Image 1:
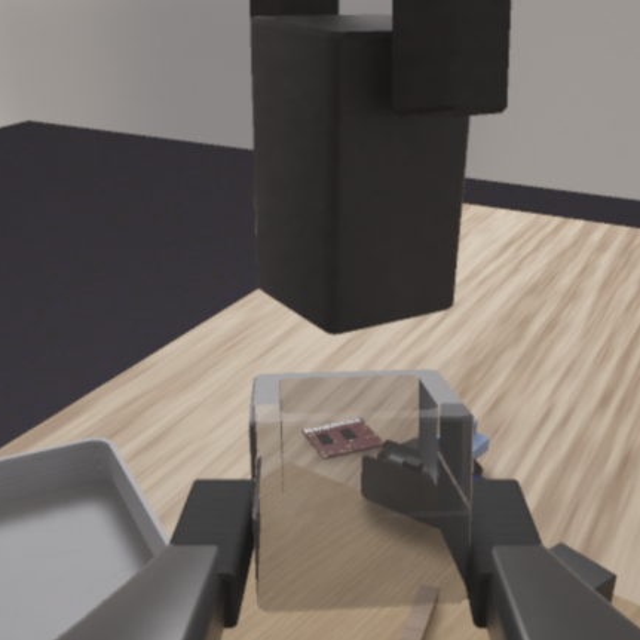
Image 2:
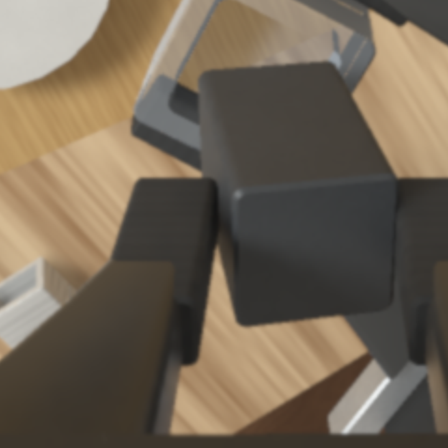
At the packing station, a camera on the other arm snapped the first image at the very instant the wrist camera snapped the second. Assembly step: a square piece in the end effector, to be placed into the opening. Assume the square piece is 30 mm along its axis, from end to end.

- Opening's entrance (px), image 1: (354, 392)
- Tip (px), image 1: (353, 299)
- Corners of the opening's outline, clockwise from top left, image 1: (279, 378), (416, 374), (440, 409), (280, 414)
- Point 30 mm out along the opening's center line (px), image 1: (351, 143)
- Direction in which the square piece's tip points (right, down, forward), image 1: [-0.03, 0.87, 0.50]
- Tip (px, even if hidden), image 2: (268, 126)
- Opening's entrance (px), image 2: (253, 82)
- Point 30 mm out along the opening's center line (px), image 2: (241, 173)
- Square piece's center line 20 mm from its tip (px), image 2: (298, 205)
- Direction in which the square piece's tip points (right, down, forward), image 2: [-0.21, -0.46, 0.86]
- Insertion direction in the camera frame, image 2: [-0.01, -0.39, 0.92]
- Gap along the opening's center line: 12.2 mm
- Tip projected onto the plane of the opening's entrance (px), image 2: (271, 92)
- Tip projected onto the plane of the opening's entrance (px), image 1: (354, 398)
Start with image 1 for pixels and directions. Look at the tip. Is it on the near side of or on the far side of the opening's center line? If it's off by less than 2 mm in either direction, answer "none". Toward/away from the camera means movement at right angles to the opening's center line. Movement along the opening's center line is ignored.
Near side
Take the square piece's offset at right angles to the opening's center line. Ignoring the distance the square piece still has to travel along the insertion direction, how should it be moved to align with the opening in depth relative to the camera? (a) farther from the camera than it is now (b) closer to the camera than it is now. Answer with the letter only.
a
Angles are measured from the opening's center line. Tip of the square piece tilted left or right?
Left
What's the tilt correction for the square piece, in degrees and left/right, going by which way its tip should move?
2.1° right
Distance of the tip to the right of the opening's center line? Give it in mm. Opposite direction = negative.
0.0
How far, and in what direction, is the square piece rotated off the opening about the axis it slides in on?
28.5 degrees counterclockwise
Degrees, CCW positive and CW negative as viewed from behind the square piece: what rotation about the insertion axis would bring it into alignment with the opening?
-28.5°
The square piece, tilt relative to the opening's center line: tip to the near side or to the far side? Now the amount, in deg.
Far side, 12.6 degrees
